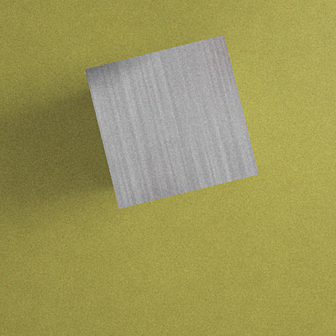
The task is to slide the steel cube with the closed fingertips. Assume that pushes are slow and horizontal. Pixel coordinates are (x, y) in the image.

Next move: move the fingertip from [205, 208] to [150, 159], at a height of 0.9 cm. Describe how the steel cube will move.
It slides, and turns clockwise by about 25° (seen from above).
